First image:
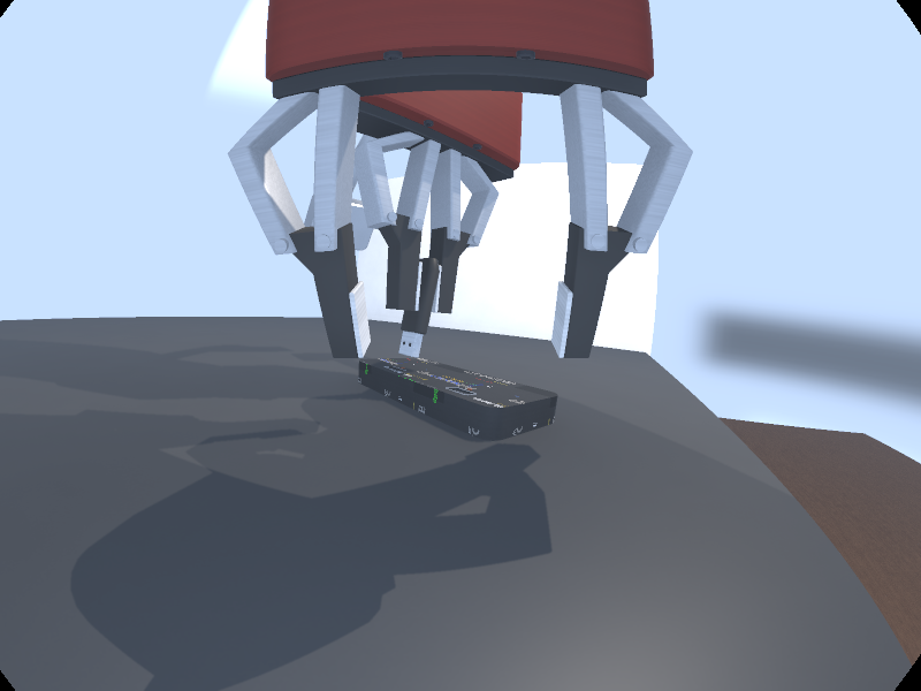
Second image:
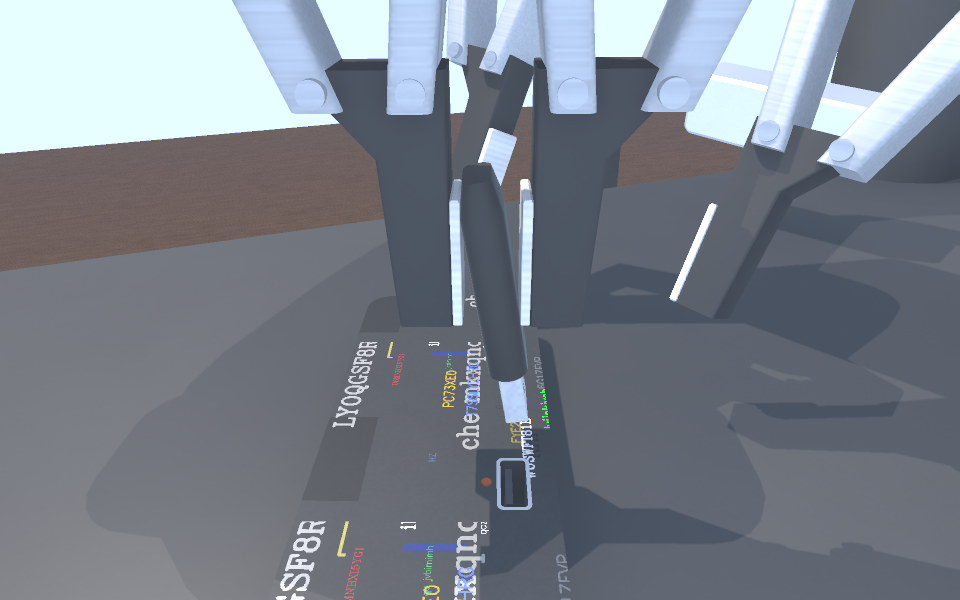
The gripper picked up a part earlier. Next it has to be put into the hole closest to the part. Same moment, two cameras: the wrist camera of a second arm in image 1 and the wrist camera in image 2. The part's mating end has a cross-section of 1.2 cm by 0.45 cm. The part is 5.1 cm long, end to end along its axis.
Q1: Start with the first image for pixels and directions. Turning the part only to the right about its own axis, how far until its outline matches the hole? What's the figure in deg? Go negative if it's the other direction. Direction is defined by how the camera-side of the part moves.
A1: 0
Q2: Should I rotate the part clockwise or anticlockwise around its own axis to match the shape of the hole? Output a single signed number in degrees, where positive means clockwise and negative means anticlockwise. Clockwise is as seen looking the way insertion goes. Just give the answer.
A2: 0
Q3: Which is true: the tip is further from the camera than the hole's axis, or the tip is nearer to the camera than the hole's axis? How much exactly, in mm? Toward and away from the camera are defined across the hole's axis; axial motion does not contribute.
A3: 11.4 mm nearer
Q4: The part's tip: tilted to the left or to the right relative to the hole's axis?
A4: left
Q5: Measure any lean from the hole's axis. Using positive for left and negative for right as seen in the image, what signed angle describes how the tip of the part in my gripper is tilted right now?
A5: 7°
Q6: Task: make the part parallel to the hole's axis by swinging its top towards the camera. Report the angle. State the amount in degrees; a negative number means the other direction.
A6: 5
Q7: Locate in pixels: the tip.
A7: (408, 355)
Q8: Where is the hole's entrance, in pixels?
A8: (394, 368)
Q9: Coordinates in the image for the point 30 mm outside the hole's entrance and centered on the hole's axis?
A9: (398, 313)
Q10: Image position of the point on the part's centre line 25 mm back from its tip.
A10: (418, 307)
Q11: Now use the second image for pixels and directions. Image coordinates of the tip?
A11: (516, 404)
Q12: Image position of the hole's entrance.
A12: (513, 482)
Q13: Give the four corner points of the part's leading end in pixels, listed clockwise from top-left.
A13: (505, 388), (525, 386), (528, 421), (506, 424)
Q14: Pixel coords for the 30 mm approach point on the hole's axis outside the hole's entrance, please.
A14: (516, 356)
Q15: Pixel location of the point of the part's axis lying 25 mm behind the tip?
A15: (498, 301)
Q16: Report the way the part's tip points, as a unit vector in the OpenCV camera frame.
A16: [0.16, 0.87, 0.47]
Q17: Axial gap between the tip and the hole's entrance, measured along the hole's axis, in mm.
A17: 9.2 mm
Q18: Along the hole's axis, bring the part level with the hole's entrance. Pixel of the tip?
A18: (515, 438)
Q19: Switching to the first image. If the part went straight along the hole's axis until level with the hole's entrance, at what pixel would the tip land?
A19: (407, 373)
